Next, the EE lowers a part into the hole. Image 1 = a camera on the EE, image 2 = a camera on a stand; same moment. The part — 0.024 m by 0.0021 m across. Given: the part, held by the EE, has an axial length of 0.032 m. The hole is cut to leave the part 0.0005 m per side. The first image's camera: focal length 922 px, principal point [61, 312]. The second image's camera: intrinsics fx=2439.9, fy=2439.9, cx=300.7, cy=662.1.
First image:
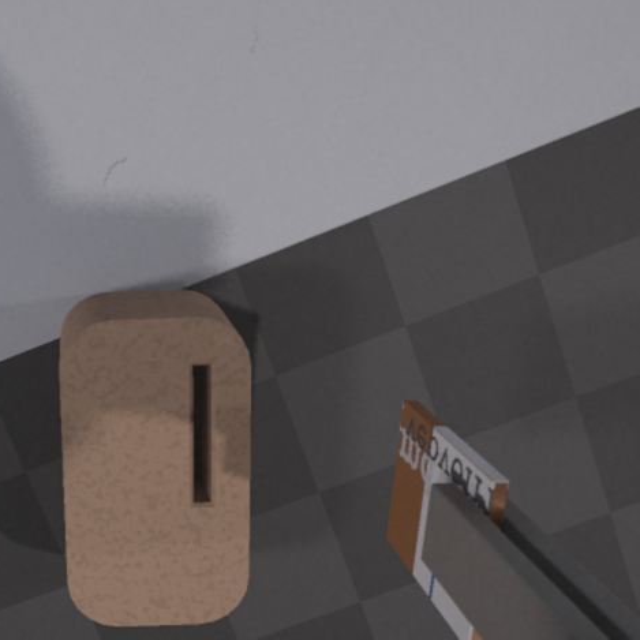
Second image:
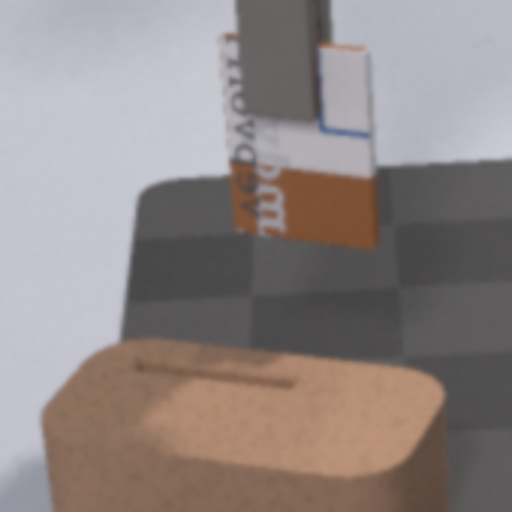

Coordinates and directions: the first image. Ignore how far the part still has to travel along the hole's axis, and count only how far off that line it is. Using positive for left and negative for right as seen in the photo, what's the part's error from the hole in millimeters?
-31.2 mm

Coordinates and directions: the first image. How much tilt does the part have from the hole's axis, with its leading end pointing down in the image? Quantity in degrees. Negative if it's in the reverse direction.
0

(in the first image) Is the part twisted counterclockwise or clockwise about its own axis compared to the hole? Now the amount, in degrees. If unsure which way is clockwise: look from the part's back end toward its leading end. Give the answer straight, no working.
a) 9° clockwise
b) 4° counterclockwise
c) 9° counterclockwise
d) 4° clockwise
d

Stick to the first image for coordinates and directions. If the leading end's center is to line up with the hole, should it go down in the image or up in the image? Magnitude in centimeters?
up, 0.27 cm

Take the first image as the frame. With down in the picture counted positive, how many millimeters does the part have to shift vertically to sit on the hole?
-2.7 mm
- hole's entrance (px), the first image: [202, 436]
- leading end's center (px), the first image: [400, 469]
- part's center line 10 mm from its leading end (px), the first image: [424, 495]
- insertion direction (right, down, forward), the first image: [0.00, -0.23, 0.97]
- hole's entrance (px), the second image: [214, 373]
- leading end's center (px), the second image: [306, 238]
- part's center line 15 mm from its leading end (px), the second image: [300, 149]
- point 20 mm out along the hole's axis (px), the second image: [203, 250]
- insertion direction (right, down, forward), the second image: [0.06, 0.82, 0.57]
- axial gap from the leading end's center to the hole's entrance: 0.79 cm
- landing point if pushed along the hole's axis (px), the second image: [309, 284]
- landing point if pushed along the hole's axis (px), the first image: [384, 451]

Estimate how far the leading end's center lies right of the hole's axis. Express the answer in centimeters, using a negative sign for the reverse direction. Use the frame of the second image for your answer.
+1.57

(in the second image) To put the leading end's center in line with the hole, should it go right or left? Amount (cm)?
left, 1.57 cm
